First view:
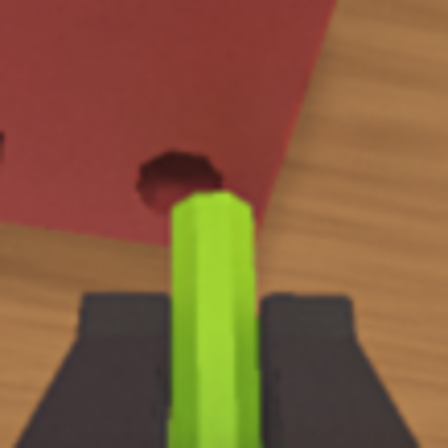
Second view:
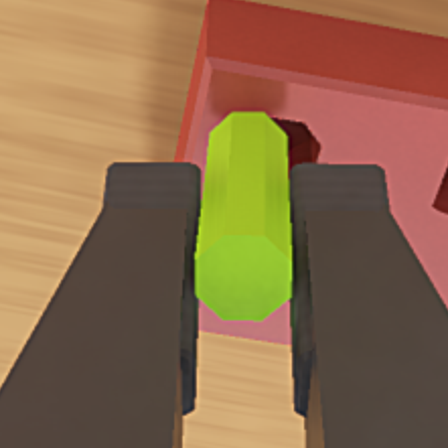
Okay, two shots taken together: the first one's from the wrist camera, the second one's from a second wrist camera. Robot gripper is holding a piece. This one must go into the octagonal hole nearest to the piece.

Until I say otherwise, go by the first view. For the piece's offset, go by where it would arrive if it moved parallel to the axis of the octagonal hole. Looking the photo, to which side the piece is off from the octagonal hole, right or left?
Right
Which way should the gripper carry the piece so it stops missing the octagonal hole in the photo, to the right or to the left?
It should carry it to the left.
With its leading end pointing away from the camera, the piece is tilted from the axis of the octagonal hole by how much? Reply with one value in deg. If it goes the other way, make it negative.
-11.4
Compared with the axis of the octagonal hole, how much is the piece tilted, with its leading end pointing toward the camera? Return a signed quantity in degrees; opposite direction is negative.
11.4
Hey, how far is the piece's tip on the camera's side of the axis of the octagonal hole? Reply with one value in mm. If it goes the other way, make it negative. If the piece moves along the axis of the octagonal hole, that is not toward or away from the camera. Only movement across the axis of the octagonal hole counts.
-2.5
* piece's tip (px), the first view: [211, 217]
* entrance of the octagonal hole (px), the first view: [178, 186]
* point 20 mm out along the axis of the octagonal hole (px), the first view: [175, 314]
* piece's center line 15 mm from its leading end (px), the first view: [214, 329]
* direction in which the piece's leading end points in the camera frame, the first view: [0.00, -0.89, 0.45]
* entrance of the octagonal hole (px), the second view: [278, 154]
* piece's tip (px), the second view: [247, 148]
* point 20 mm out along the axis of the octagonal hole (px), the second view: [283, 255]
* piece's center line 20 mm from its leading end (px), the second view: [245, 219]
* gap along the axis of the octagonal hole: 2.6 mm
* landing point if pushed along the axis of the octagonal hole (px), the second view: [247, 136]
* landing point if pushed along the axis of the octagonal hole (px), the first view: [211, 202]
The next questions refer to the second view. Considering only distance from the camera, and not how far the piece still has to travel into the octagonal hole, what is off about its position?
It is too close to the camera
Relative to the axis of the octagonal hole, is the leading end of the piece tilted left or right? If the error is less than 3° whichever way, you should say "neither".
neither
